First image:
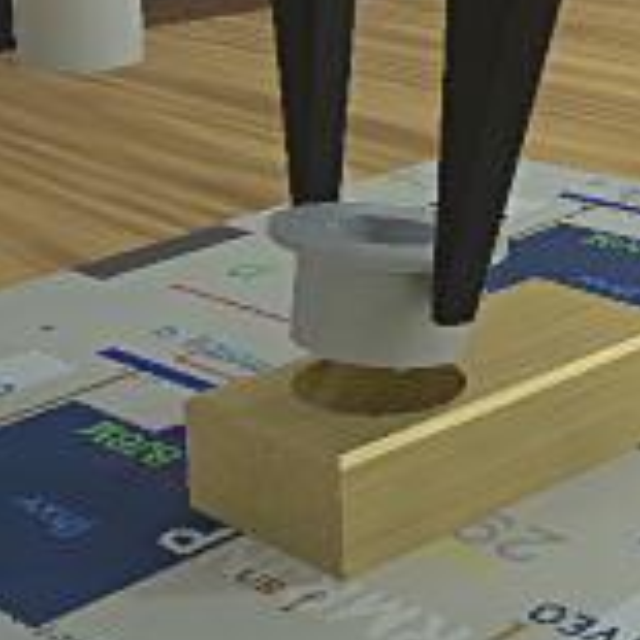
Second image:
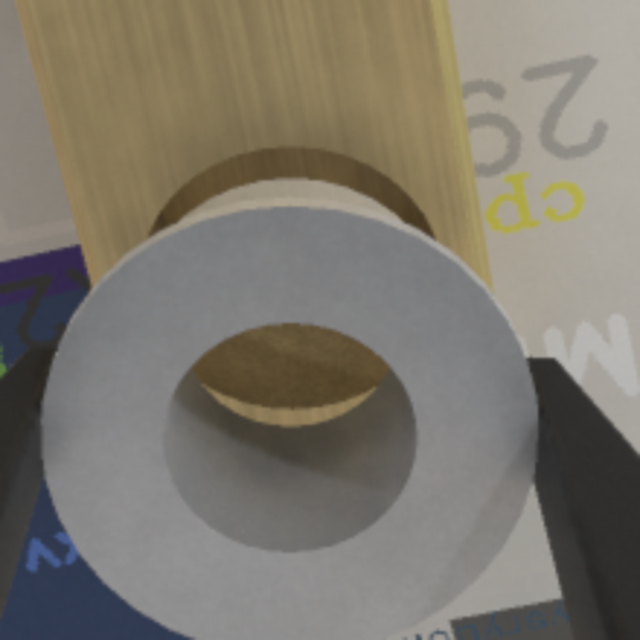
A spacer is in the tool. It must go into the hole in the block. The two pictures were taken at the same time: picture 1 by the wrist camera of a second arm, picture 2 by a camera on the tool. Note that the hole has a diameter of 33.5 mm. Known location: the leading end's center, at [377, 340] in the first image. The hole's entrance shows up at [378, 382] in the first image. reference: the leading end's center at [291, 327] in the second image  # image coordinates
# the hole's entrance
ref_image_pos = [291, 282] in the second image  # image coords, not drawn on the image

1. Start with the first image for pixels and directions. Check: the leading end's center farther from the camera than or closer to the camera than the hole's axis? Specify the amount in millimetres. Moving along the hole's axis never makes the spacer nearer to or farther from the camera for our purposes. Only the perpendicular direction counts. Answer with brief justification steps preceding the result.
The first image: leading end at [377, 340], hole at [378, 382]
The second image: leading end at [291, 327], hole at [291, 282]
Let g be the gap along the axis, d the offset away from the first image's camera, and s the offset to the right in the first image
s ≈ 0.0 mm
In the first image it looks 7.8 mm out along the axis: 0.93 g + 0.37 d = 7.8
In the second image it looks 0.1 mm across the axis (right is positive): -0.85 d + 0.52 s = 0.1
Solving: g = 8.4 mm, d = -0.1 mm
=> closer, 0.1 mm
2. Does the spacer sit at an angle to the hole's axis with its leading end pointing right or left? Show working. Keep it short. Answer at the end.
Leading end at [377, 340]
20 mm back along its center line: [387, 237]
If it were straight, that would be at [375, 239]
The difference has a component of 11.8 px right
At about 5.41 px/mm, that's 11.8 / 5.41 = 2.2 mm
Its rear end leans asin(2.2 / 20) = 6° that way, so its leading end points left
=> left
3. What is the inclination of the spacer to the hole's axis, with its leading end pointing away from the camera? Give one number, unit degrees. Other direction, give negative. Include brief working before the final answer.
If it were straight, the spacer would be seen about 70° from end-on
It's seen about 73° from end-on
Its rear end leans 73 - 70 = 3° farther from the camera, so its leading end points closer to the camera
=> -3
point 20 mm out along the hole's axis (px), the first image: [376, 282]
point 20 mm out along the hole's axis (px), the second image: [288, 396]
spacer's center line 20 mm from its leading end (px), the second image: [290, 431]
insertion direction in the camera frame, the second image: [0.00, -0.34, 0.94]
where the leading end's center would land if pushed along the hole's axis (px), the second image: [292, 283]
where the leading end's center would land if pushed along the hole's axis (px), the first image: [378, 382]
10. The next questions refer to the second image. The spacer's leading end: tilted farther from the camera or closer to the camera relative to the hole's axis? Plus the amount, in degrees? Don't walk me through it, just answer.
farther, 7°
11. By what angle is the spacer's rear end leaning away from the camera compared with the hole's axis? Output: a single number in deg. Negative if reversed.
-7
